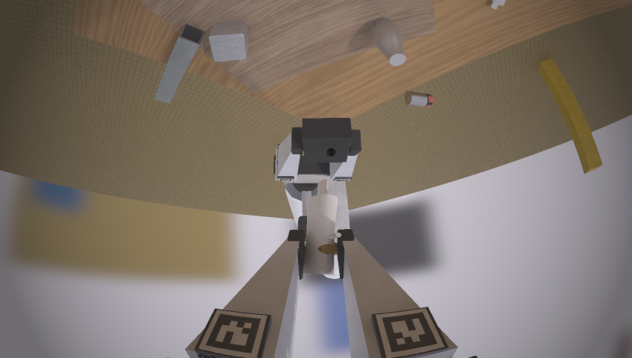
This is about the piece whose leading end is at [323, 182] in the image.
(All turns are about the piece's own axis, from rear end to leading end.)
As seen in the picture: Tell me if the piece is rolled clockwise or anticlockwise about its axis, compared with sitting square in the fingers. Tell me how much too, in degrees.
Clockwise, 25.5°
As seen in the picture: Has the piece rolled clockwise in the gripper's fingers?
Yes
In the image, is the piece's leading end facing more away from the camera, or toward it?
Away
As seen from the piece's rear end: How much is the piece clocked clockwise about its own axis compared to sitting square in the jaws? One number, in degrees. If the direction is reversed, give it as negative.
25.5
